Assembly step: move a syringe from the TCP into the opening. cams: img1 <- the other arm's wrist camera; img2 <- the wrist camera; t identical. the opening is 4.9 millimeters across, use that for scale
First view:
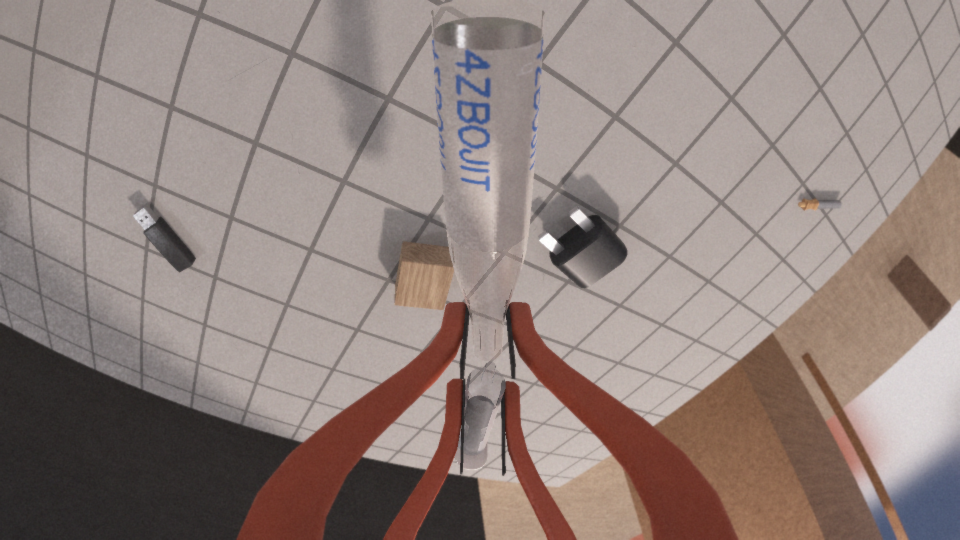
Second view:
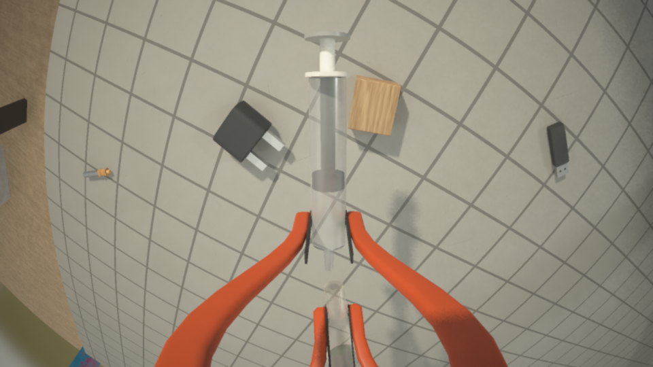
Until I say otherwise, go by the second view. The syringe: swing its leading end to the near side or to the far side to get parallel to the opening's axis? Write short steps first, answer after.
Leading end at (329, 269)
50 mm back along its center line: (328, 161)
If it were straight, that would be at (314, 163)
The difference has a component of 0.9 px to the far side
At about 0.66 px/mm, that's 0.9 / 0.66 = 1.4 mm
Its back end leans asin(1.4 / 50) = 2° that way, so its leading end points to the near side
Answer: Far side
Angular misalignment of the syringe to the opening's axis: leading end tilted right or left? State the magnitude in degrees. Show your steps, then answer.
Leading end at (329, 269)
50 mm back along its center line: (328, 161)
If it were straight, that would be at (314, 163)
The difference has a component of 14.1 px right
At about 2.54 px/mm, that's 14.1 / 2.54 = 5.6 mm
Its back end leans asin(5.6 / 50) = 6° that way, so its leading end points left
Answer: Left, 6°
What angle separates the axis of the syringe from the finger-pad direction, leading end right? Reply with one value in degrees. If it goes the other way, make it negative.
0
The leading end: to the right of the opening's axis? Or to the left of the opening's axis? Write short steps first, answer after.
Leading end at (329, 269), opening at (333, 286)
Gap along the axis ≈ 10.9 mm
Pushed straight in, it lands at (331, 287)
Its miss has a component of 2.1 px left
Scale that way ≈ 2.11 px/mm
Offset = 2.1 / 2.11 = 1.0 mm
Answer: Left
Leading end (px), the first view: (490, 366)
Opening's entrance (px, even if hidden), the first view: (487, 348)
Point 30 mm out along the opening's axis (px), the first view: (487, 390)
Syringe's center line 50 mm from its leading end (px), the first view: (477, 418)
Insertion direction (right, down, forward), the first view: [0.00, -0.68, -0.73]
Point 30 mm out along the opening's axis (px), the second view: (326, 232)
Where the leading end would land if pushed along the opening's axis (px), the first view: (490, 349)
